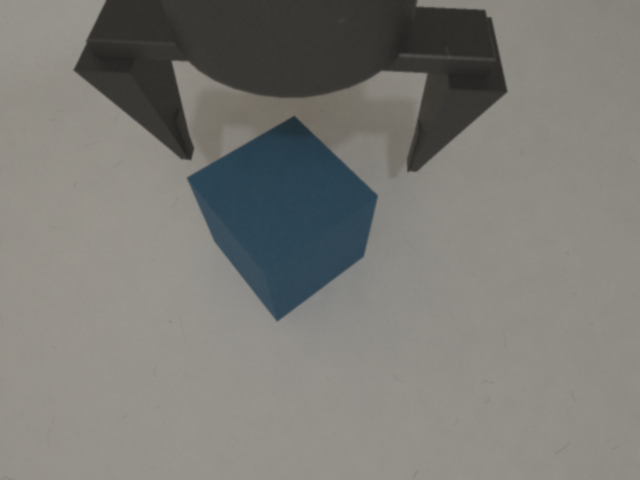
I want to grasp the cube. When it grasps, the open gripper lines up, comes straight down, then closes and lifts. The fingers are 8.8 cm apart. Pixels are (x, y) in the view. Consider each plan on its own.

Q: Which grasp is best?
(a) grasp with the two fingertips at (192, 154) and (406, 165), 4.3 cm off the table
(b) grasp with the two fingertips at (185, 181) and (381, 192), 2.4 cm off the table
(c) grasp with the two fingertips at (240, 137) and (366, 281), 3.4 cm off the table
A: (c)
